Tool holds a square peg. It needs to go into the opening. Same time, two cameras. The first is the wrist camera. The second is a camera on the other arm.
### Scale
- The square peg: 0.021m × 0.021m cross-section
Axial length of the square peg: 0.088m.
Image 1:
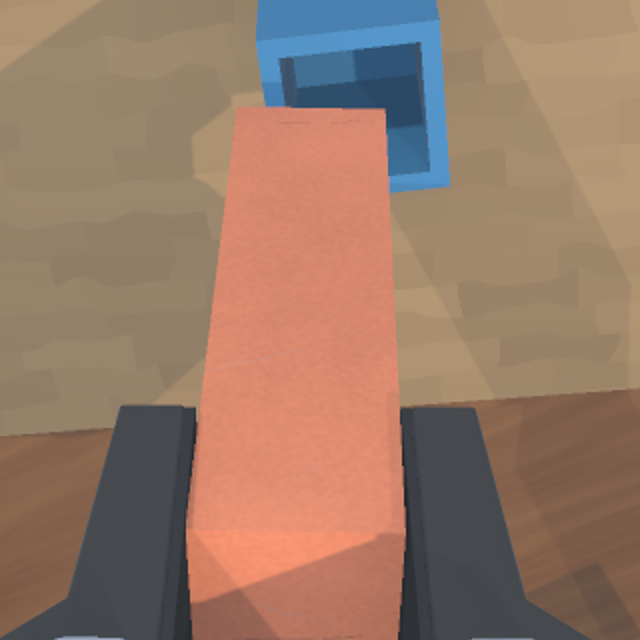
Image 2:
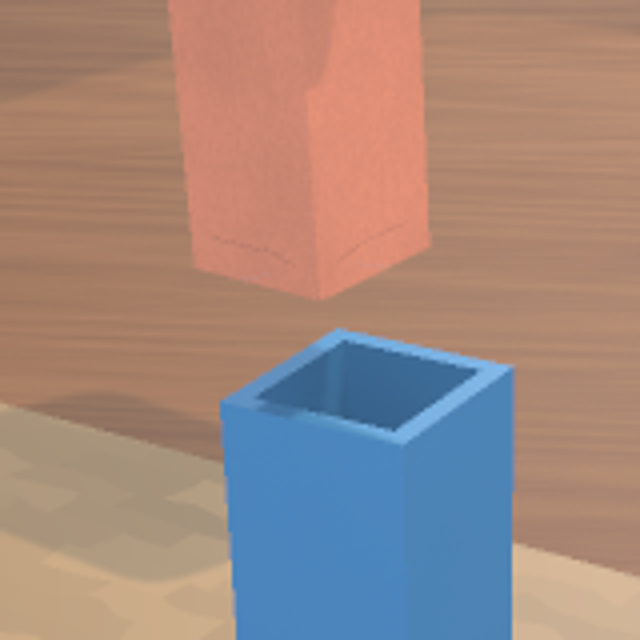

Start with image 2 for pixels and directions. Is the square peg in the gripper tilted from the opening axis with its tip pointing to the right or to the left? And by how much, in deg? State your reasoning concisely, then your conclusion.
Tip at (312, 257)
20 mm back along its center line: (300, 95)
If it were straight, that would be at (305, 95)
The difference has a component of 4.2 px to the left
At about 8.29 px/mm, that's 4.2 / 8.29 = 0.5 mm
Its back end leans asin(0.5 / 20) = 1° that way, so its tip points to the right
Answer: 1 degree right
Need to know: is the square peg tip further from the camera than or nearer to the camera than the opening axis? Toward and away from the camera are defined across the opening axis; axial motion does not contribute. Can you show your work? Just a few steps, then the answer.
Image 2: tip at (312, 257), opening at (368, 384)
Image 1: tip at (310, 174), opening at (356, 116)
Let g be the gap along the axis, d the offset away from image 2's camera, and s the offset to the right in image 2
s ≈ -6.5 mm
In image 2 it looks 15.7 mm out along the axis: 0.92 g + 0.39 d = 15.7
In image 1 it looks 7.7 mm out along the axis: 0.43 g - 0.73 d - 0.53 s = 7.7
Solving: g = 15.6 mm, d = 3.4 mm
Answer: further
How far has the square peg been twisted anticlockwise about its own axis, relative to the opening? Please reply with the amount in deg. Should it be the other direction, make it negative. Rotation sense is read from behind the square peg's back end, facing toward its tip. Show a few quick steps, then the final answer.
Across its tip, its midline runs from (250, 242) to (376, 273)
Matched to the opening, that would run from (244, 245) to (382, 270)
So it's rolled about 7° clockwise
Answer: -7
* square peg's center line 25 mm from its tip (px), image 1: (307, 266)
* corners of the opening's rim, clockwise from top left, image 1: (278, 58), (420, 41), (430, 171), (296, 186)
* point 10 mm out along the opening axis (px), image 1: (358, 146)
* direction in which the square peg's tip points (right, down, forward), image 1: [0.01, -0.66, 0.75]
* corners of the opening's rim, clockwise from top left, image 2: (252, 397), (343, 340), (481, 370), (394, 431)
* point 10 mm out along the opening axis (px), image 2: (365, 308)
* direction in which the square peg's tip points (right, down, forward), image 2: [0.06, 0.80, 0.59]
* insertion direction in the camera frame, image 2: [0.03, 0.80, 0.60]
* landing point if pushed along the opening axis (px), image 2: (317, 375)
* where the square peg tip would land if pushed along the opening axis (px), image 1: (310, 126)
